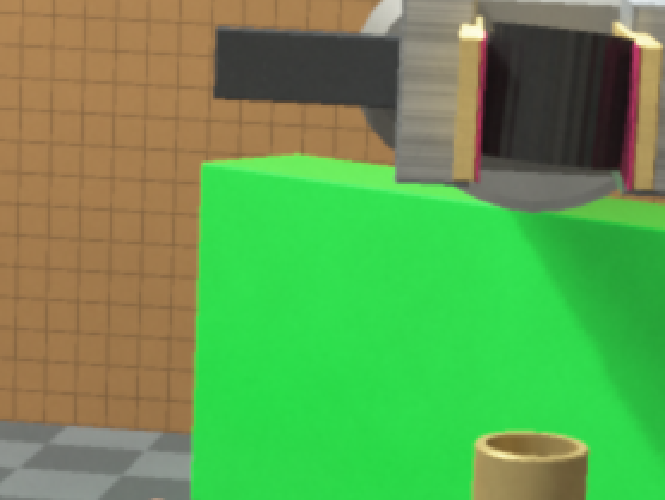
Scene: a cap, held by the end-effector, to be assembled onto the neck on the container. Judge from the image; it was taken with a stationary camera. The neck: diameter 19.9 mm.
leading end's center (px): [547, 161]
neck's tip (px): [532, 444]
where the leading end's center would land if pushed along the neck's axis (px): [531, 448]
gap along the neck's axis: 50 mm
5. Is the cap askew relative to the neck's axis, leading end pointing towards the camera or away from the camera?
towards
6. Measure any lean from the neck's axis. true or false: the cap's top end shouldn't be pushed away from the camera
true
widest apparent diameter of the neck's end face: 114 px
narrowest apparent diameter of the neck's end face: 27 px
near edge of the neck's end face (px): [531, 458]
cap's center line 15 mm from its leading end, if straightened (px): [552, 73]
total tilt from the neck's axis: 6°
